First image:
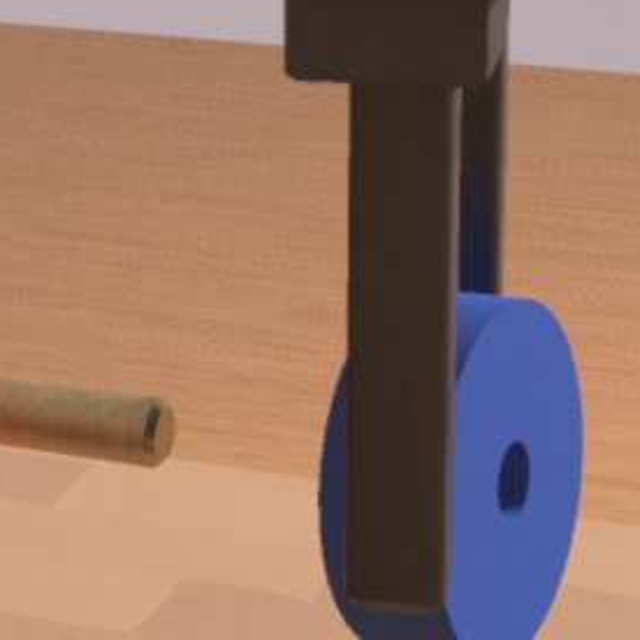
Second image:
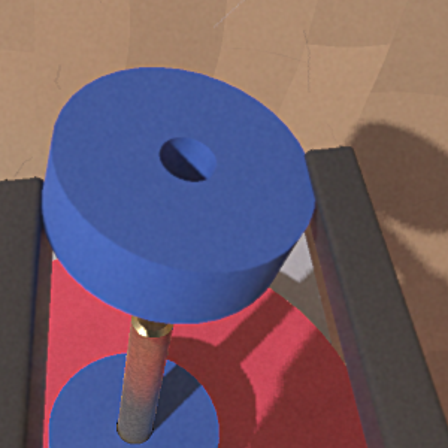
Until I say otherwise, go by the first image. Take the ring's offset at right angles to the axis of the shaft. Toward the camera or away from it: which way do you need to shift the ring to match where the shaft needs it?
Toward
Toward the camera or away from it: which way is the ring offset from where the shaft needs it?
Away
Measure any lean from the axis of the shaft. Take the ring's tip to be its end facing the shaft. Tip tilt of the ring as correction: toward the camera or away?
As correction, the tip should be tilted 8° toward the camera.
